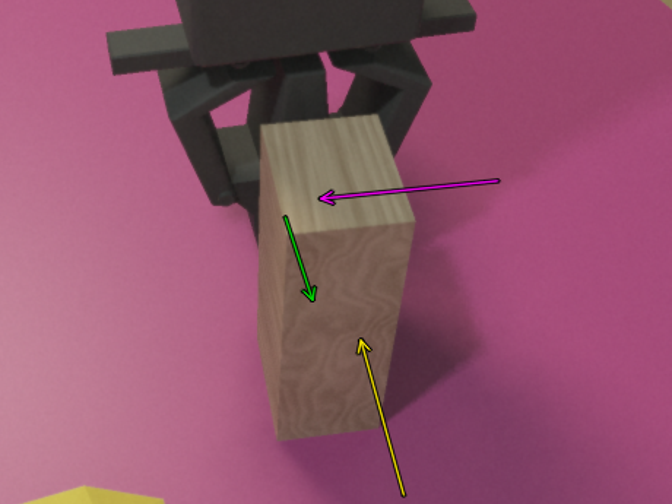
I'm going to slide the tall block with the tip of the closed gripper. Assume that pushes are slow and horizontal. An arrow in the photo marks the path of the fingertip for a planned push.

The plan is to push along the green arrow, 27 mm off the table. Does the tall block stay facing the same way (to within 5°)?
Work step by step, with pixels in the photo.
The push goes from (285, 217) to (312, 300).
In the photo, it goes mostly down.
The center of mass is at (324, 288). Projected to the push's height, it's at (320, 324).
The push's line passes through the center of mass.
Pushing down, through the center of mass, slides it with almost no turn.
Answer: Yes.
